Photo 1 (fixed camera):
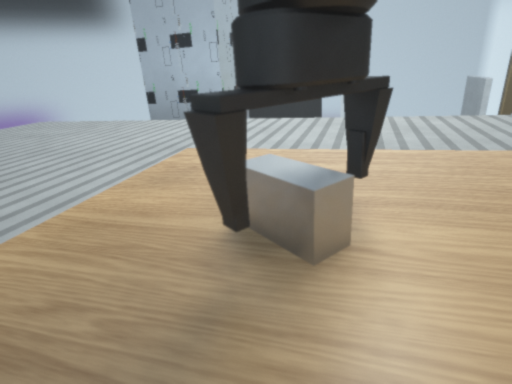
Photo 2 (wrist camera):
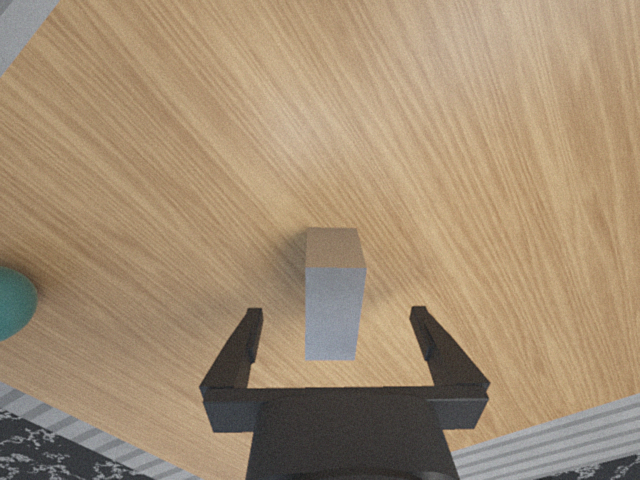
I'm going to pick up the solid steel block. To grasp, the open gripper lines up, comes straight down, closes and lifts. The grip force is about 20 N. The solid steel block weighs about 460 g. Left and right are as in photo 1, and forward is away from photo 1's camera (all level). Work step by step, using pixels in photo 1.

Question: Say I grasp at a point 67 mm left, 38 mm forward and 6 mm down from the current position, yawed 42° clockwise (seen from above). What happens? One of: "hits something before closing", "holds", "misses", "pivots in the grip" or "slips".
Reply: Open fingertips: (129, 191) and (252, 186)
Their height above the table: 17 mm
Way in: a finger hits the solid steel block at (261, 157).
Answer: hits something before closing
